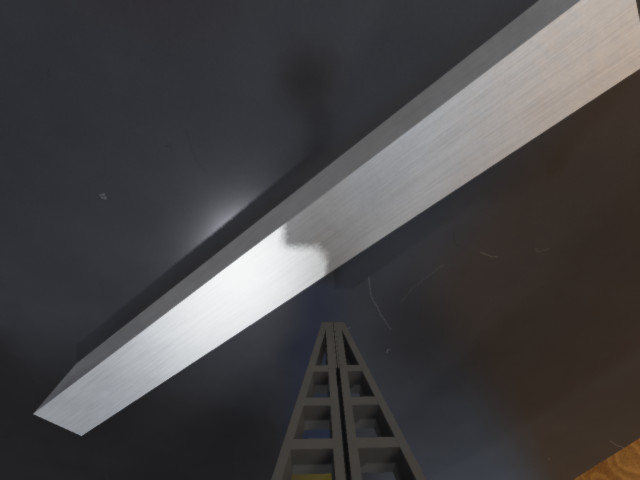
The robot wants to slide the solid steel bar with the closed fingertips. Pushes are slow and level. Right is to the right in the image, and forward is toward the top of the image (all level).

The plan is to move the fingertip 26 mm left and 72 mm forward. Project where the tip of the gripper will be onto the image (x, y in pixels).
[259, 175]

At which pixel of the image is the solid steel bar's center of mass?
[257, 268]

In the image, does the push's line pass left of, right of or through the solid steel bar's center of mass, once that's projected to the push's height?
Right of it

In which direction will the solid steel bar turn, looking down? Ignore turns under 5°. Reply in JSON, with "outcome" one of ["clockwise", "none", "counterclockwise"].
{"outcome": "counterclockwise"}
